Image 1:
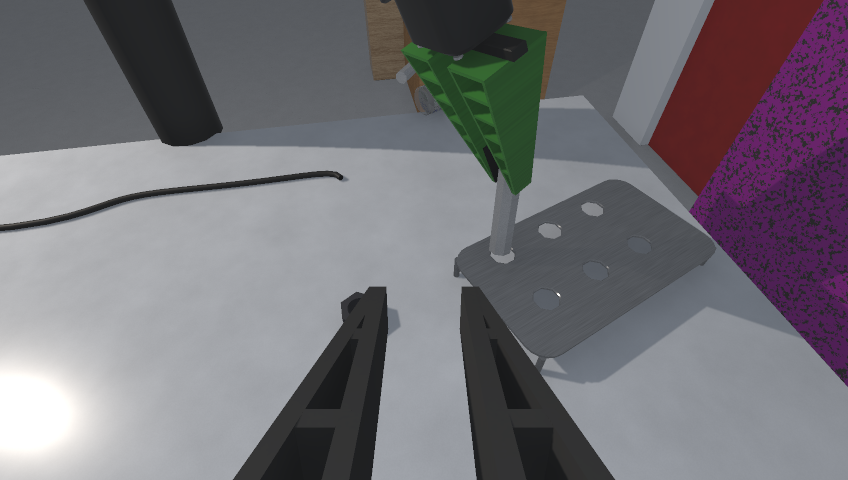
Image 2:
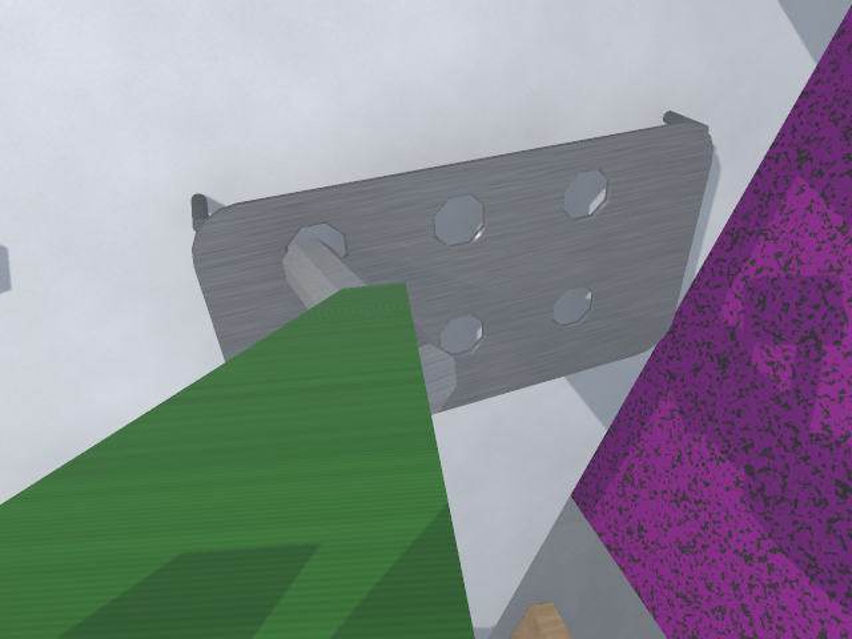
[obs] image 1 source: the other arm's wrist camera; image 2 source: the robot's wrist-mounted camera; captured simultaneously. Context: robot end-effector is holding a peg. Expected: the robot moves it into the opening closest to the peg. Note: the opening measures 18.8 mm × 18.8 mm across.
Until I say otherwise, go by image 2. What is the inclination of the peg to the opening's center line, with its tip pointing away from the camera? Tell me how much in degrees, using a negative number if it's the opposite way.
8
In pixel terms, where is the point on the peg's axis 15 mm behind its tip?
(322, 278)
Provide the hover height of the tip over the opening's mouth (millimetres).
7.3
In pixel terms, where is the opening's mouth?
(318, 252)
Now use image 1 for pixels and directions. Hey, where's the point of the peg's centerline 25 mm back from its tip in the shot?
(503, 222)
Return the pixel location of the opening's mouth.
(502, 253)
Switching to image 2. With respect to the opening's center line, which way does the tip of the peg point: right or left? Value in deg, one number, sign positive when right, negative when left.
-8
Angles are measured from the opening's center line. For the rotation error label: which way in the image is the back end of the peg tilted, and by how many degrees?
Right, 8°
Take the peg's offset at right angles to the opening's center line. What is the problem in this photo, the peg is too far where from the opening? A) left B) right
A
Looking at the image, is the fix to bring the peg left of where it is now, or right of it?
The fix is to bring it right.
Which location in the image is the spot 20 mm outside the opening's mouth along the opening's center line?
(330, 281)
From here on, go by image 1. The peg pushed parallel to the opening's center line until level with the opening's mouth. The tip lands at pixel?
(498, 255)
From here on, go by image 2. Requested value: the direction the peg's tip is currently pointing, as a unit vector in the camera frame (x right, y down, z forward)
[-0.43, -0.37, 0.83]
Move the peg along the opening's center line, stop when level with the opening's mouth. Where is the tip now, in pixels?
(305, 253)
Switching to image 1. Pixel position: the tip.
(499, 249)
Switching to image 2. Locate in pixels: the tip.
(309, 264)
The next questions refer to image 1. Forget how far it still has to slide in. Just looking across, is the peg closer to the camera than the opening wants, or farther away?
closer
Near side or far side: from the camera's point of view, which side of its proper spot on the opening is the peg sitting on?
Near side
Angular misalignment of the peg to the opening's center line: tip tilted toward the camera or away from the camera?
Toward
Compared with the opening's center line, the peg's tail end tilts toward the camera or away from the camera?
Away
